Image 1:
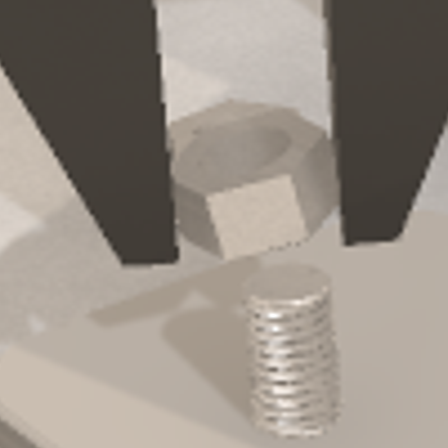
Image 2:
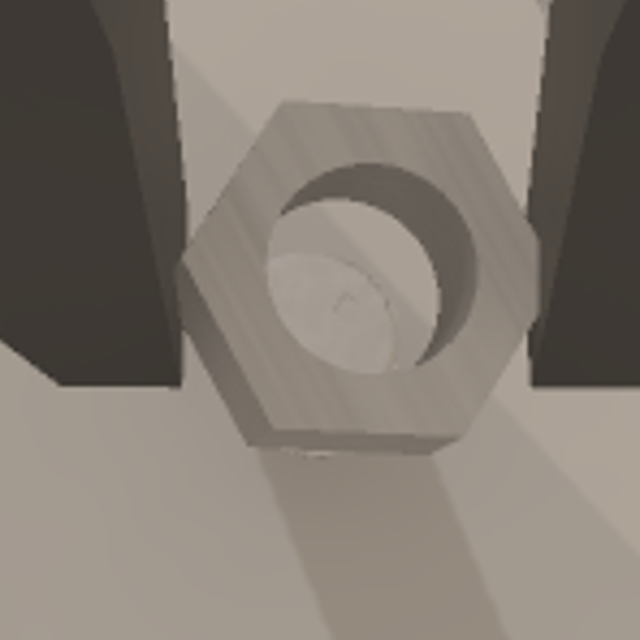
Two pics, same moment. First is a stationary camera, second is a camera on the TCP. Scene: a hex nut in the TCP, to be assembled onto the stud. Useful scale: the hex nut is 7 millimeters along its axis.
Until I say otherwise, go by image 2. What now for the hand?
Tilt the hex nut's top 11 degrees left, pivoting on its leading end. Move the hex nut 1 mm left and 1 mm down in the image. Then slide it straight on.

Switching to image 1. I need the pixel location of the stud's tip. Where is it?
x=286, y=282

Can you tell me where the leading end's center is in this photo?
x=265, y=219

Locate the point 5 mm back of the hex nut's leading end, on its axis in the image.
x=250, y=169

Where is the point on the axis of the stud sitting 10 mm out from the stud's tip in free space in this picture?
x=278, y=180

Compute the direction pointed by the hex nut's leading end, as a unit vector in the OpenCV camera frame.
[0.23, 0.87, 0.43]

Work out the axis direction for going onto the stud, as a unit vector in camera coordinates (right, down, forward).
[0.04, 0.91, 0.42]

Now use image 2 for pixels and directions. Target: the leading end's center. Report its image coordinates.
x=340, y=298

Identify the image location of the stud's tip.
x=308, y=336

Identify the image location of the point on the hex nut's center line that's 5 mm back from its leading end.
x=364, y=276

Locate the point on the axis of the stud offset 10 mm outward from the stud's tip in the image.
x=304, y=295

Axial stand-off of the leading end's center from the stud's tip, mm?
7 mm

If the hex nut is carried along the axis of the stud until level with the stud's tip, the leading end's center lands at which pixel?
x=341, y=324

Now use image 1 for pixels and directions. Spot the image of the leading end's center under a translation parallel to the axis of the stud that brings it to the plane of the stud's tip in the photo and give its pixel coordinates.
x=271, y=286

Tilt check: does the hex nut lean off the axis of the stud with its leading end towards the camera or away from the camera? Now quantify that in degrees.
0 degrees

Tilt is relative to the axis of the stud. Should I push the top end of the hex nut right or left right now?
Right

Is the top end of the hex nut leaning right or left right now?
Left
